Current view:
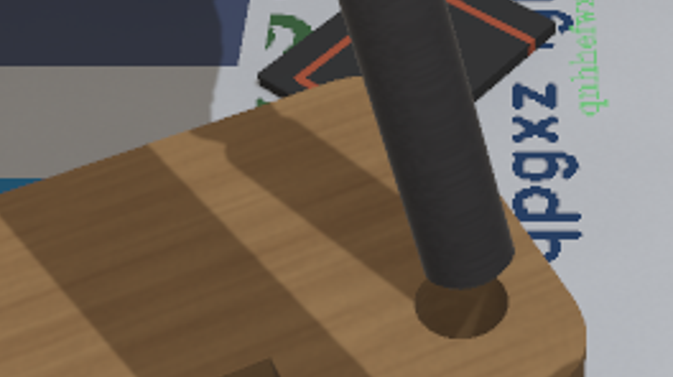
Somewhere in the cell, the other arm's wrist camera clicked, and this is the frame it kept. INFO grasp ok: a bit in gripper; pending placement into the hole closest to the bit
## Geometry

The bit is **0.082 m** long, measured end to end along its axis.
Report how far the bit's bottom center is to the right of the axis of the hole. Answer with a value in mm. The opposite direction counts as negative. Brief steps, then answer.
Bottom at (471, 267), hole at (461, 301)
Gap along the axis ≈ 3.9 mm
Pushed straight in, it lands at (472, 294)
Its miss has a component of 11.1 px to the right
Scale that way ≈ 10.92 px/mm
Offset = 11.1 / 10.92 = 1.0 mm
Answer: 1.0
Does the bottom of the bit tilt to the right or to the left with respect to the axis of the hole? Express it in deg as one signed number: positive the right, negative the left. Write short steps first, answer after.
Bottom at (471, 267)
20 mm back along its center line: (414, 74)
If it were straight, that would be at (466, 105)
The difference has a component of 51.9 px to the left
At about 12.19 px/mm, that's 51.9 / 12.19 = 4.3 mm
Its tail end leans asin(4.3 / 20) = 12° that way, so its bottom points to the right
Answer: 12
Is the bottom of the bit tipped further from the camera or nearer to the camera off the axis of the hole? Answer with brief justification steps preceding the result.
Bottom at (471, 267)
20 mm back along its center line: (414, 74)
If it were straight, that would be at (466, 105)
The difference has a component of 42.1 px further from the camera
At about 8.28 px/mm, that's 42.1 / 8.28 = 5.1 mm
Its tail end leans asin(5.1 / 20) = 15° that way, so its bottom points nearer to the camera
Answer: Nearer
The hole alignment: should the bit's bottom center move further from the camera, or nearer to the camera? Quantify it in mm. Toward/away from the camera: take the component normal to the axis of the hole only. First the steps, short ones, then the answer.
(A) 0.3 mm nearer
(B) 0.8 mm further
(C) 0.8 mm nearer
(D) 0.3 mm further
Bottom at (471, 267), hole at (461, 301)
Gap along the axis ≈ 3.9 mm
Pushed straight in, it lands at (472, 294)
Its miss has a component of 6.9 px further from the camera
Scale that way ≈ 8.4 px/mm
Offset = 6.9 / 8.4 = 0.8 mm
Answer: C
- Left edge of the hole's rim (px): (414, 303)
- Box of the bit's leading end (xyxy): [435, 245, 507, 289]
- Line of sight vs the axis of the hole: 40°
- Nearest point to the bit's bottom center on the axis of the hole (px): (460, 274)
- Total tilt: 19°
